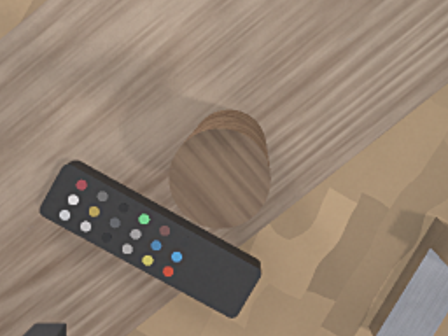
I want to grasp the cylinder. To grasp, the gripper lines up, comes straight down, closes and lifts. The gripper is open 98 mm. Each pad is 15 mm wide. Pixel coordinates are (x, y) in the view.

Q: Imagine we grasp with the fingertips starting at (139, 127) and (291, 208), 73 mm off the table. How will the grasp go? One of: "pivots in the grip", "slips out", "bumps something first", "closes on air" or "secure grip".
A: secure grip
